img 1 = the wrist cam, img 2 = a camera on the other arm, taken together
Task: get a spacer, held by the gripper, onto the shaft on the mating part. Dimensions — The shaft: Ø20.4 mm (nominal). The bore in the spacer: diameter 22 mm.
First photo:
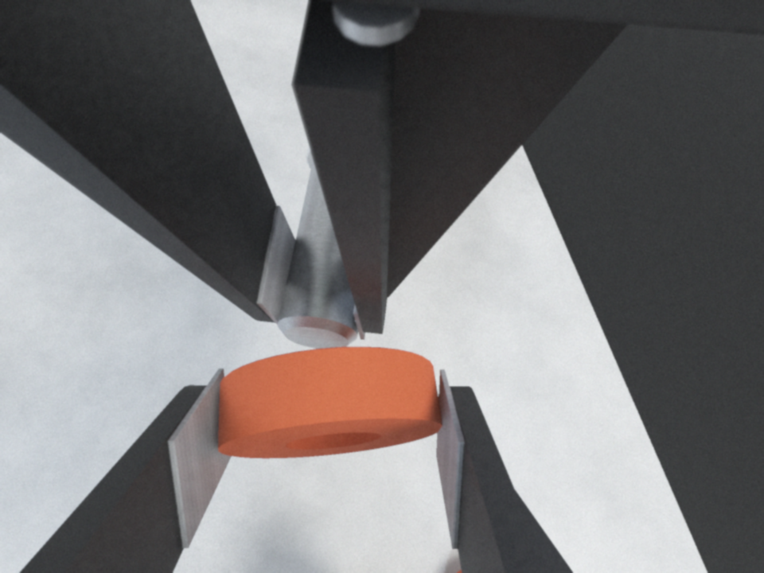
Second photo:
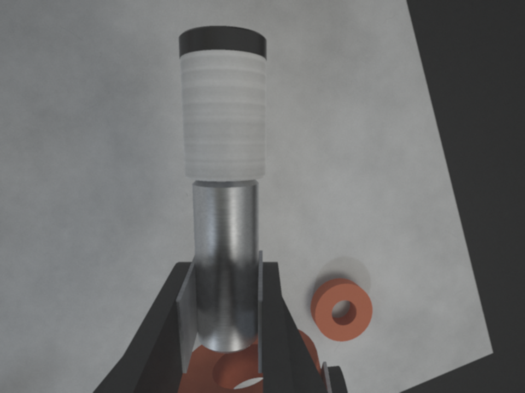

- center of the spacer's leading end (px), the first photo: (329, 380)
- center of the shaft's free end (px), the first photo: (316, 339)
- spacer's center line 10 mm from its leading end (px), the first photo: (332, 422)
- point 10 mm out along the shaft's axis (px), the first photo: (309, 377)
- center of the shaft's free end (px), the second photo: (228, 338)
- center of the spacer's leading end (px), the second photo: (243, 364)
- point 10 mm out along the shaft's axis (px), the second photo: (229, 364)
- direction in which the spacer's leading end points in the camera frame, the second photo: [-0.22, -0.96, -0.17]
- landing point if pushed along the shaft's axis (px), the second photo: (243, 337)
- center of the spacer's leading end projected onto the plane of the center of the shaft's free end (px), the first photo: (335, 341)
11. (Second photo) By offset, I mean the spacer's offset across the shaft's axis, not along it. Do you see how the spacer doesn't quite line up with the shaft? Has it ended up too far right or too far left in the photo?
It's ended up too far right.
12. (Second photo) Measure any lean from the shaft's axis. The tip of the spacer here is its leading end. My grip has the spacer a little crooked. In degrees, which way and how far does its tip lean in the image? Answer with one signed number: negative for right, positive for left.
12.6°
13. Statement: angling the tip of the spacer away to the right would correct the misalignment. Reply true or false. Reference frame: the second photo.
true
